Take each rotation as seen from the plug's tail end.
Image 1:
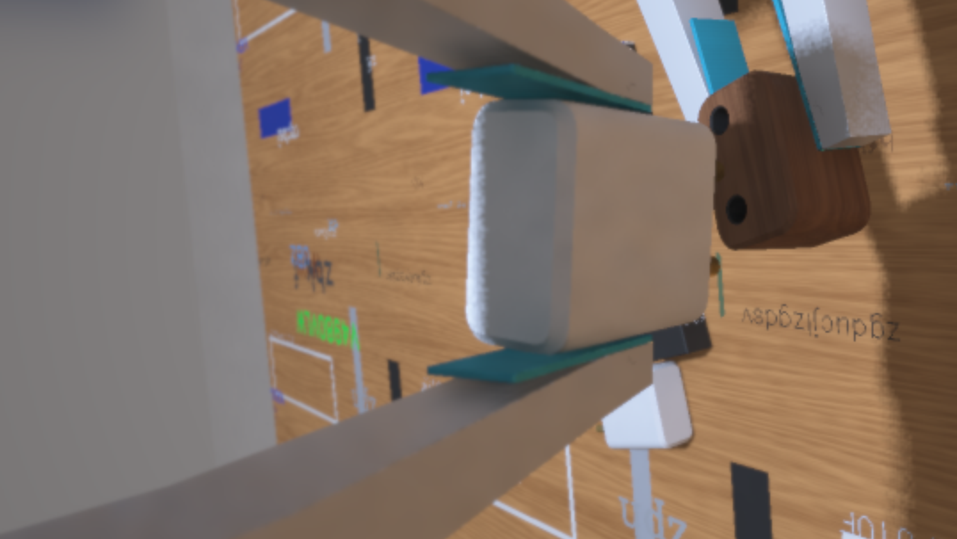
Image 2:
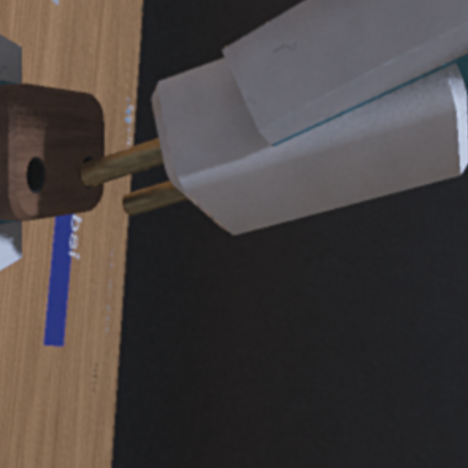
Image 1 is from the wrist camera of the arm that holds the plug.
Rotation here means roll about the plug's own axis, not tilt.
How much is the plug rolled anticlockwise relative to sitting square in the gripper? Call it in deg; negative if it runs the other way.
-4
